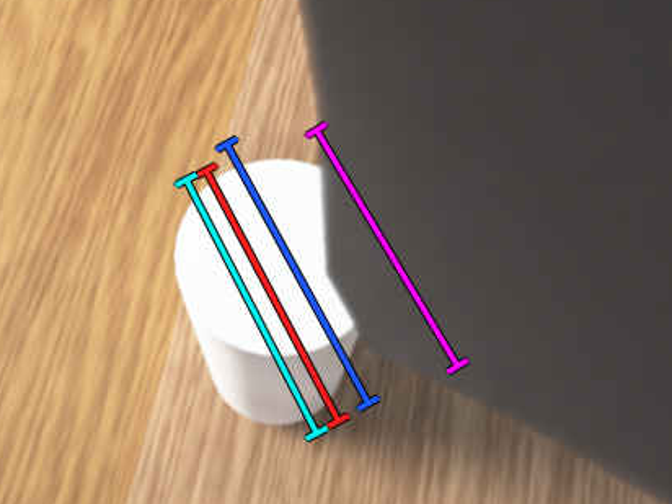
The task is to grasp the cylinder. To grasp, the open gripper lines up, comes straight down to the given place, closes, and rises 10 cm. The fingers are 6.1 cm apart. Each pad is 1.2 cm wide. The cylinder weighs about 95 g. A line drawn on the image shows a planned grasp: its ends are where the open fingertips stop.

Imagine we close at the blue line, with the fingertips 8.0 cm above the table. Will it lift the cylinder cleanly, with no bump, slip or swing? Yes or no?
Yes
